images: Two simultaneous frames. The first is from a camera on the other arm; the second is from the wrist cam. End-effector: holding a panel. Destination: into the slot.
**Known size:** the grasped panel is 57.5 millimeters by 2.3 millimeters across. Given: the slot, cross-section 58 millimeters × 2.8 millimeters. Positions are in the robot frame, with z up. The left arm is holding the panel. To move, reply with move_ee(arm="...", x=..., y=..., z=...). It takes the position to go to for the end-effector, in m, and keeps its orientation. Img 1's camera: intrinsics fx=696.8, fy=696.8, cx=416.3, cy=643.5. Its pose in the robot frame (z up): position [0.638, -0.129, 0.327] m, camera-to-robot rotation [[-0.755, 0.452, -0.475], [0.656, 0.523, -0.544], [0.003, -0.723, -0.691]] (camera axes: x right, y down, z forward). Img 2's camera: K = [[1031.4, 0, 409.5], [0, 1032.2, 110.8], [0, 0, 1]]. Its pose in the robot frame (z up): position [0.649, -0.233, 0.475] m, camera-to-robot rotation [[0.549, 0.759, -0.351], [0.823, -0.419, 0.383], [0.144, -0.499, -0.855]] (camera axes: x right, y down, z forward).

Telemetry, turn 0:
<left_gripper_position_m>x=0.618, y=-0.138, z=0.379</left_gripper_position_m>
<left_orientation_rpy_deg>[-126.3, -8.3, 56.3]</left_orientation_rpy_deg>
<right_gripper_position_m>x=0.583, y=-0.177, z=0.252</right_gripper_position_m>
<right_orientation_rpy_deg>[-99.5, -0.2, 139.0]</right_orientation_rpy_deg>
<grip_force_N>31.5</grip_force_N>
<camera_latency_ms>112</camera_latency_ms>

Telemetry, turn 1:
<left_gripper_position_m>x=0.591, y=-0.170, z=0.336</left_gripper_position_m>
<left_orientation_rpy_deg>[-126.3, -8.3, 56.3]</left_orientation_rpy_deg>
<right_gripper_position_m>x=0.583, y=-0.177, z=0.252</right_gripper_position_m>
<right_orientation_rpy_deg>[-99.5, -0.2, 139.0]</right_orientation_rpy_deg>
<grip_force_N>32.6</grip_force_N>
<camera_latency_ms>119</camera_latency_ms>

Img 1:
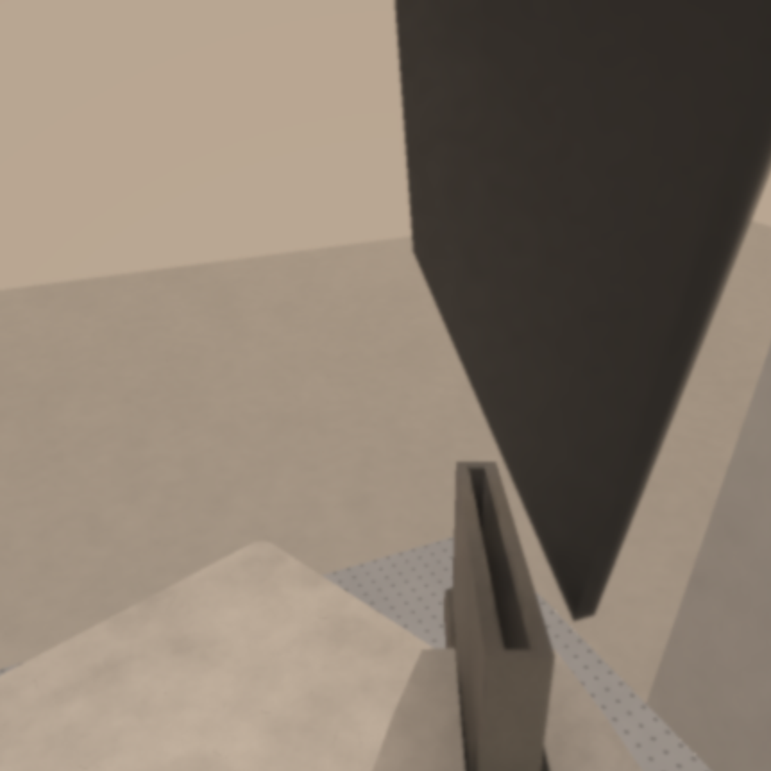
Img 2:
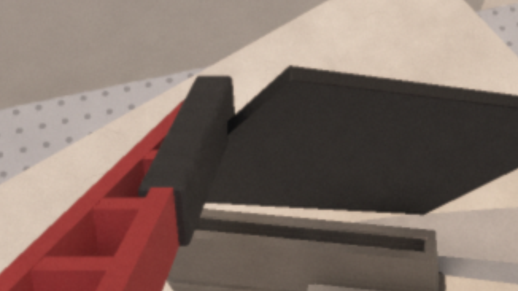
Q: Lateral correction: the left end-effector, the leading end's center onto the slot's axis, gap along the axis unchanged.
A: move_ee(arm="left", x=0.587, y=-0.173, z=0.335)

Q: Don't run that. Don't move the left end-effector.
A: move_ee(arm="left", x=0.591, y=-0.170, z=0.336)
